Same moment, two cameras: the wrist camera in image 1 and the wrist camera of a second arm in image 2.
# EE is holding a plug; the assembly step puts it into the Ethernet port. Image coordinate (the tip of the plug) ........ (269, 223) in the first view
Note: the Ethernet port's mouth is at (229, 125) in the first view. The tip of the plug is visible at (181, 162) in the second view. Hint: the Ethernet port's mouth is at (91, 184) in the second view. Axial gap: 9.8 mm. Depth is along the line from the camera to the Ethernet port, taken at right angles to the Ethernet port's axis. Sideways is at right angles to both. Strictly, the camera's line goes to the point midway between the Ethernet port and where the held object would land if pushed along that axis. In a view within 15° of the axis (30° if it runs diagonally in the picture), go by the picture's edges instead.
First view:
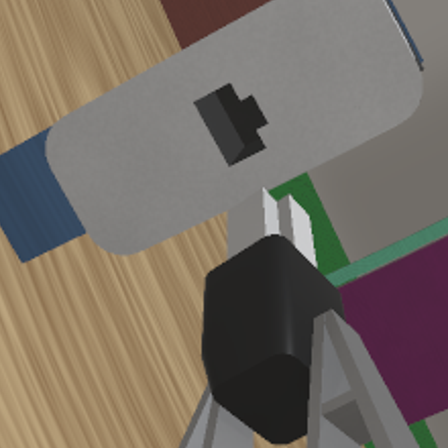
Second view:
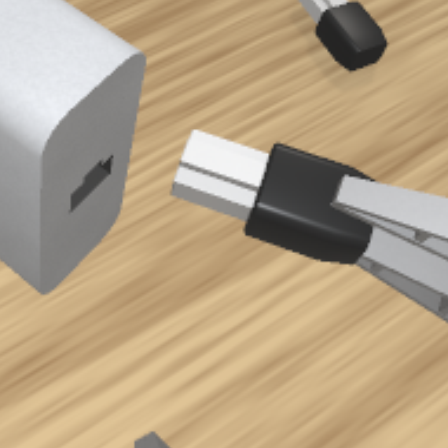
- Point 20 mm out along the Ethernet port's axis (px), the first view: (201, 154)
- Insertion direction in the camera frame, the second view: [-0.76, -0.56, 0.34]
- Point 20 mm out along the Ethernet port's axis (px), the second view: (177, 248)
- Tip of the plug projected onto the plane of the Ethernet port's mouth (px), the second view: (141, 133)
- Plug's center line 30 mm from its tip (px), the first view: (279, 368)
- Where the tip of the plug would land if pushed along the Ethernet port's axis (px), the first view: (277, 204)
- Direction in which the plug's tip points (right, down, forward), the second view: [-0.93, -0.32, 0.18]
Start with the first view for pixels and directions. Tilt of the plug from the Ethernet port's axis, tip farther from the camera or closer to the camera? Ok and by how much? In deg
Closer, 9°
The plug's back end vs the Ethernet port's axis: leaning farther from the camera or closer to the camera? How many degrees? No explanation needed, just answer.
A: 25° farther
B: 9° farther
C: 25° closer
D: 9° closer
B
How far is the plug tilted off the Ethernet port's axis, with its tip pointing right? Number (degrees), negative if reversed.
-17
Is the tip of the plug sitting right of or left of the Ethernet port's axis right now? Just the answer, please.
Right
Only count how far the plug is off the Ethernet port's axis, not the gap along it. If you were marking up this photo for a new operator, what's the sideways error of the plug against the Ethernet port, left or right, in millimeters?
Right, 13.2 mm
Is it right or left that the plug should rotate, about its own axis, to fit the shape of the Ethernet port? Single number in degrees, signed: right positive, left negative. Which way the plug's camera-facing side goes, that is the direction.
8
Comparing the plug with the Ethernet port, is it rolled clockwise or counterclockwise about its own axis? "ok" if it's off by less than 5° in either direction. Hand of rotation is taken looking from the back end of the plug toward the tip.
Counterclockwise
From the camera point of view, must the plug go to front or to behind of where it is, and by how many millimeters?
To front, 7.0 mm
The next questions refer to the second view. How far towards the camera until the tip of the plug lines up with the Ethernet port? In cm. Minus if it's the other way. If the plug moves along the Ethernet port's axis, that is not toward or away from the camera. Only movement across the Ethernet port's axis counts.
0.68
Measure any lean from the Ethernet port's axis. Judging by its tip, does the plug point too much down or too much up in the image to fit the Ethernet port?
down
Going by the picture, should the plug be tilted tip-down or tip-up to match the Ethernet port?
tip-up
